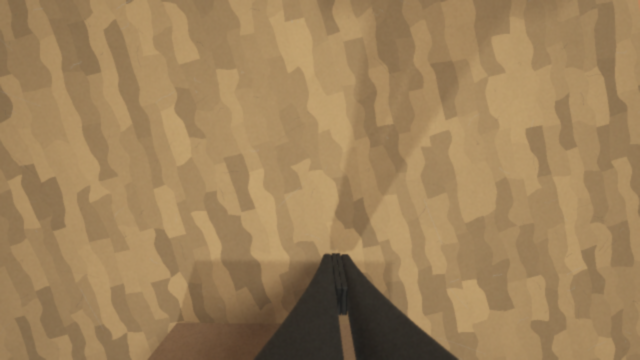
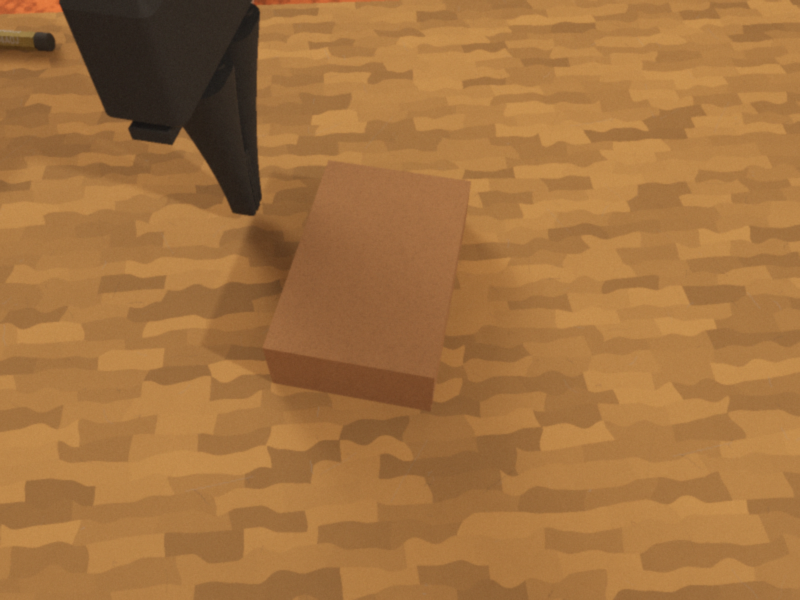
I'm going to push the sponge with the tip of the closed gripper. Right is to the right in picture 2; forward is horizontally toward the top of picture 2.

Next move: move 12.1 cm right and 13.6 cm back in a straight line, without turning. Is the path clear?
No.
